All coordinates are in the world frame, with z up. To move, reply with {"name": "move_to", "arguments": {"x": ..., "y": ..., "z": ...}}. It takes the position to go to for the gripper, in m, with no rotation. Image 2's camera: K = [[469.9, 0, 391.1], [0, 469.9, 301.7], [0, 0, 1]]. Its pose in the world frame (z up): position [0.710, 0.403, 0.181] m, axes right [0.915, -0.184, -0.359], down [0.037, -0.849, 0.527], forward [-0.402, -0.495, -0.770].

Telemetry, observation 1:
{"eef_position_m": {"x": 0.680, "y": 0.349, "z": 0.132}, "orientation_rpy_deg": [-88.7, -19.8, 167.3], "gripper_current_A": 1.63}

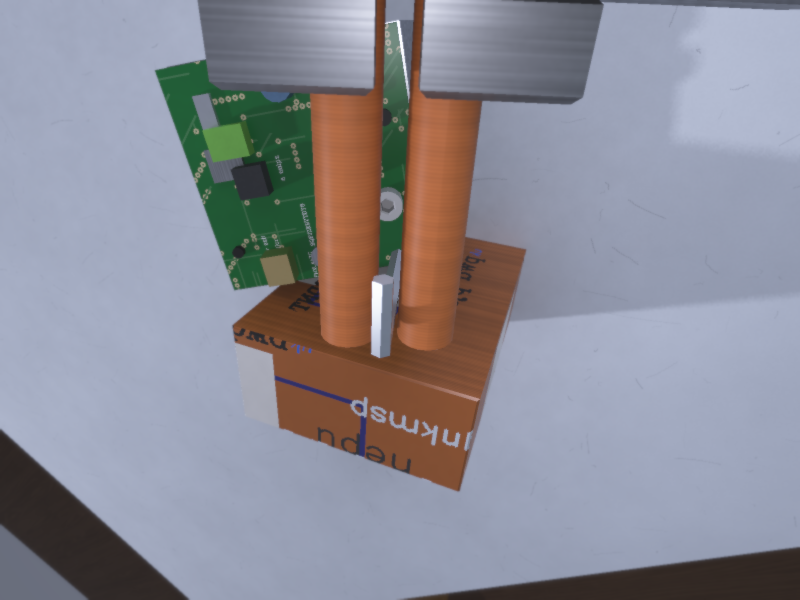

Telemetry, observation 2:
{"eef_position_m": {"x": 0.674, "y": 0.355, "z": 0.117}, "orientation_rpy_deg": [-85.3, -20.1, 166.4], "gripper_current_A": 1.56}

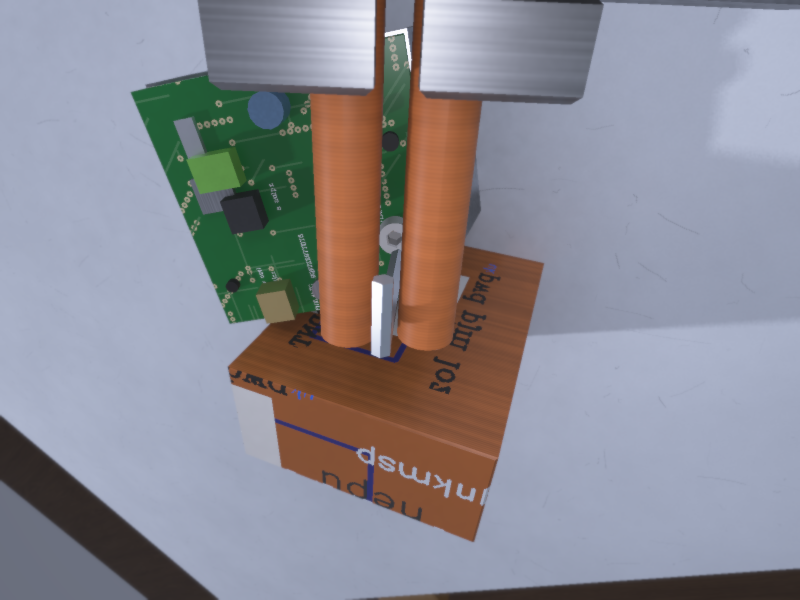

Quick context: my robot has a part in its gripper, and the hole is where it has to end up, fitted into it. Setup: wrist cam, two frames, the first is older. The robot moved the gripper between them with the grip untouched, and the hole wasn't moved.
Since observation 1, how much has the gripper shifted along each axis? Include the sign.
{"x": -0.006, "y": 0.006, "z": -0.015}

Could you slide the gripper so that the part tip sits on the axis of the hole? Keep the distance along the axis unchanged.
{"name": "move_to", "arguments": {"x": 0.673, "y": 0.353, "z": 0.117}}

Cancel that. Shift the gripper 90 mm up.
{"name": "move_to", "arguments": {"x": 0.674, "y": 0.355, "z": 0.207}}
